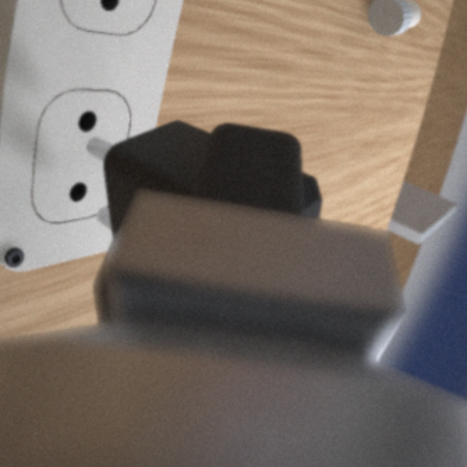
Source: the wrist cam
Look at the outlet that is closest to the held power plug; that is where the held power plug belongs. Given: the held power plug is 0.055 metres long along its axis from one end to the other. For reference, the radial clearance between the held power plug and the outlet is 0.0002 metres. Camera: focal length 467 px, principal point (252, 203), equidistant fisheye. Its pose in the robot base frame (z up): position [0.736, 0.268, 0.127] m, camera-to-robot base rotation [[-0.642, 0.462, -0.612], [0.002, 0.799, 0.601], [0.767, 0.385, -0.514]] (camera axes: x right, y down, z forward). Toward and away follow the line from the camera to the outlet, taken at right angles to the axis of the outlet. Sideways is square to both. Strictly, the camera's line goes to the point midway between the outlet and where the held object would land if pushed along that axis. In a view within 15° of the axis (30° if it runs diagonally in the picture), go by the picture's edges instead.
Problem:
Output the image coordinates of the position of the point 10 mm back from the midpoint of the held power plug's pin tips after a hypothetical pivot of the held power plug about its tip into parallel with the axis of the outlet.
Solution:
(122, 196)

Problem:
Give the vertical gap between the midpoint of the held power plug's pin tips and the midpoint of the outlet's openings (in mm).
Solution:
10.3 mm

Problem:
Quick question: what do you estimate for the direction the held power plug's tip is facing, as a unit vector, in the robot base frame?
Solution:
[0.00, 0.00, -1.00]

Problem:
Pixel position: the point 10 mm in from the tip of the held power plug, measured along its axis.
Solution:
(122, 196)

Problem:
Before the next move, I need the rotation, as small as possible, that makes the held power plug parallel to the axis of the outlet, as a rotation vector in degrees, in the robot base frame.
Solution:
[0, 0, 0]

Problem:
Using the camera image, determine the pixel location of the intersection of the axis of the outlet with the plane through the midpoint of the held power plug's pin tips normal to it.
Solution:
(104, 171)

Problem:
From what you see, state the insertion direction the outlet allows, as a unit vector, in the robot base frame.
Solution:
[0.00, 0.00, -1.00]

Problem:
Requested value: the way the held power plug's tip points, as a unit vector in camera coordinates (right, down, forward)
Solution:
[-0.77, -0.38, 0.51]

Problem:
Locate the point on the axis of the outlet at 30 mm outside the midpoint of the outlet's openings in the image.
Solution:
(157, 203)

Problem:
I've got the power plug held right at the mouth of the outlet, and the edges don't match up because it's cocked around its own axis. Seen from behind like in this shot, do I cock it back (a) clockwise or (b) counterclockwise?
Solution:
a

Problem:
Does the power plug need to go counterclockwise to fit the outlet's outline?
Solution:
No

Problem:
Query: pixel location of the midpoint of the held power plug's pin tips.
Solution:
(97, 180)

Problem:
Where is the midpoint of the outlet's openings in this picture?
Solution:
(82, 157)

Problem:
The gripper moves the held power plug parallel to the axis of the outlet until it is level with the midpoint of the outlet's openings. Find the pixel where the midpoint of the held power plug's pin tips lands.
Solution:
(75, 166)

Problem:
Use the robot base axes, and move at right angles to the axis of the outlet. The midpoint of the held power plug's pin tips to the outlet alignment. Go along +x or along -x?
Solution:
-x
